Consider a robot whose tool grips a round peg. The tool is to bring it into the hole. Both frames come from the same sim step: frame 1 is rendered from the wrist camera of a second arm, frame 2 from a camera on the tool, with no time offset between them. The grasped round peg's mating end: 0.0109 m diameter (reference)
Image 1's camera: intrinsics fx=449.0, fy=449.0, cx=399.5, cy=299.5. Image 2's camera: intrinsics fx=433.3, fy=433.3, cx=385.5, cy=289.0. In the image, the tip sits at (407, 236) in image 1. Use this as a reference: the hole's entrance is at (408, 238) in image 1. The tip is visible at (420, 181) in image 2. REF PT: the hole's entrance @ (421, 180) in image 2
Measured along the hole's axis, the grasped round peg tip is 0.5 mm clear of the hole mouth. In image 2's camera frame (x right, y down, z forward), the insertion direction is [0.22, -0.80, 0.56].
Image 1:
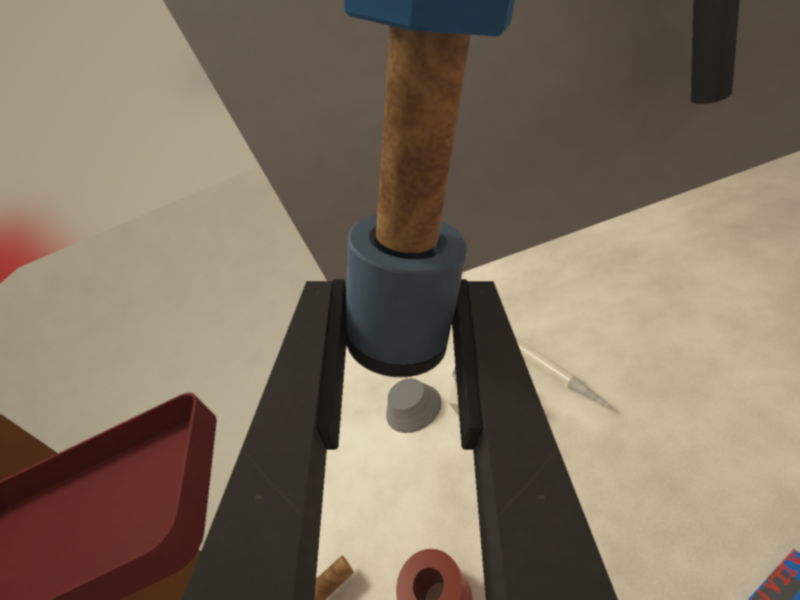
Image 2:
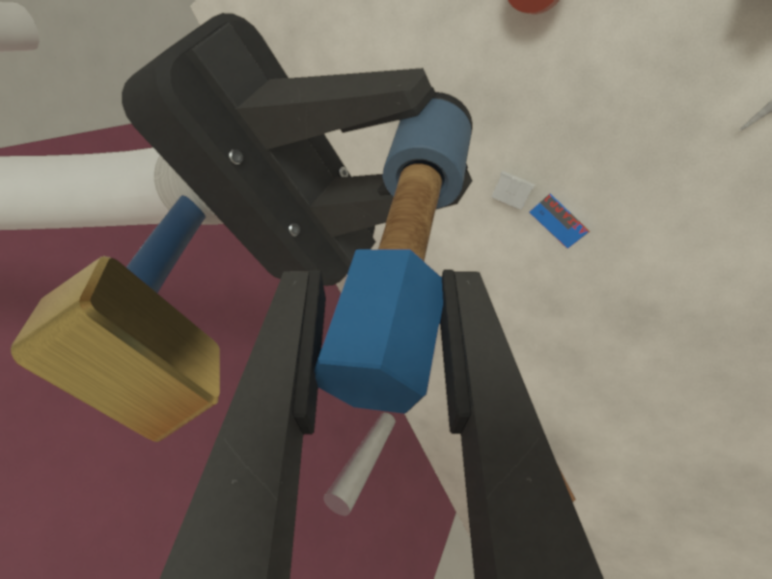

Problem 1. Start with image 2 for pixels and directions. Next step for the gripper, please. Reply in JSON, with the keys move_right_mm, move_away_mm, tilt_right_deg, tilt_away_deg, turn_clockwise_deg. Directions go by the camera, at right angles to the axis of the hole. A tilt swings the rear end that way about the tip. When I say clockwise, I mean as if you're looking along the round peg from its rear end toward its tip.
{"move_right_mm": 0.3, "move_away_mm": 0.1, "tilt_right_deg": 0, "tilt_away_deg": 0, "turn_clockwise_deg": 0}
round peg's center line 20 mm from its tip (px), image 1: (420, 118)
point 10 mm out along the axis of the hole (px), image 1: (414, 184)
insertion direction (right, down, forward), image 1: [-0.09, 0.79, 0.61]
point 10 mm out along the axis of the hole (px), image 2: (414, 207)
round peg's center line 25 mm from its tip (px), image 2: (401, 253)
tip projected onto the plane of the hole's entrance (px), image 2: (420, 180)
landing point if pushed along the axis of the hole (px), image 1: (406, 238)
